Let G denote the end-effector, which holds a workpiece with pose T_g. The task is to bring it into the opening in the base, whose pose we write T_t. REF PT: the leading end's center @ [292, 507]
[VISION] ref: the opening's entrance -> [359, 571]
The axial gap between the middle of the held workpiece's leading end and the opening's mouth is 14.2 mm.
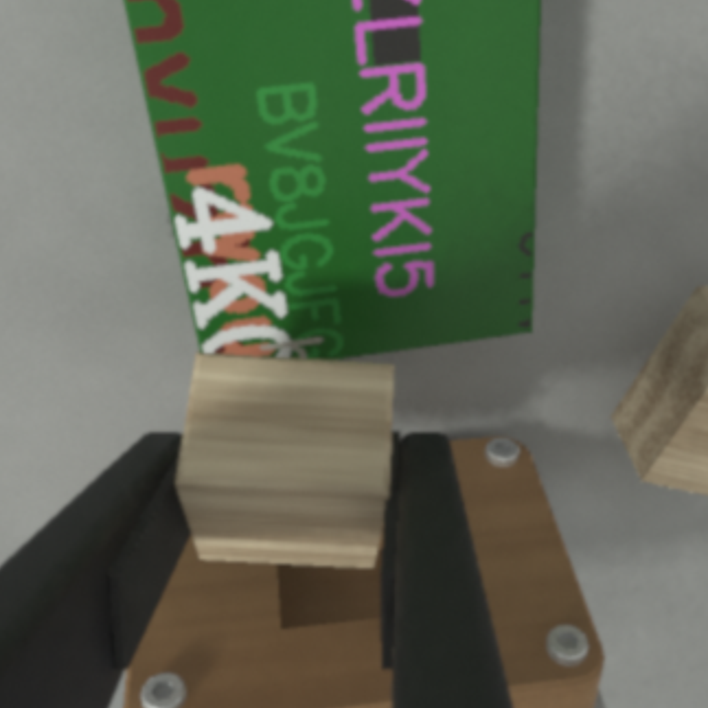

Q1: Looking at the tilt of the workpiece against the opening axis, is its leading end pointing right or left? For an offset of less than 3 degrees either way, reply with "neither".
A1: neither

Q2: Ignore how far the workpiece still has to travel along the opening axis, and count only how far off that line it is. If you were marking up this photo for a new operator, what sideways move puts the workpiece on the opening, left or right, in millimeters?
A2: Right, 9.7 mm

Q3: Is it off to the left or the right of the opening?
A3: left

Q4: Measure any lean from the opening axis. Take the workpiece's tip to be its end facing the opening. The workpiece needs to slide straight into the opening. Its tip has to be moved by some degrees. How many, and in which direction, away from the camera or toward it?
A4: 25 degrees, toward the camera.

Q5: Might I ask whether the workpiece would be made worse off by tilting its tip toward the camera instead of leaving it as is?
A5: No

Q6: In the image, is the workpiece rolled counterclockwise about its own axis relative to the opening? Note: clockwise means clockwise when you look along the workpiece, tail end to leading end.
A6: no

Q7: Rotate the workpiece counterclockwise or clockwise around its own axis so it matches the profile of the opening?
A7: counterclockwise

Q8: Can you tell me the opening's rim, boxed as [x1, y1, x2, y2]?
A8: [275, 520, 450, 629]

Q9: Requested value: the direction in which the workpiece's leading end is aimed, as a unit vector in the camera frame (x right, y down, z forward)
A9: [-0.09, 0.52, 0.85]

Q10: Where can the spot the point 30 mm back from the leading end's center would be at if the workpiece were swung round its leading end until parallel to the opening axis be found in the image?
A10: [284, 343]

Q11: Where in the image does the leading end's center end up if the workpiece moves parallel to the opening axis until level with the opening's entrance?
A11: [296, 572]
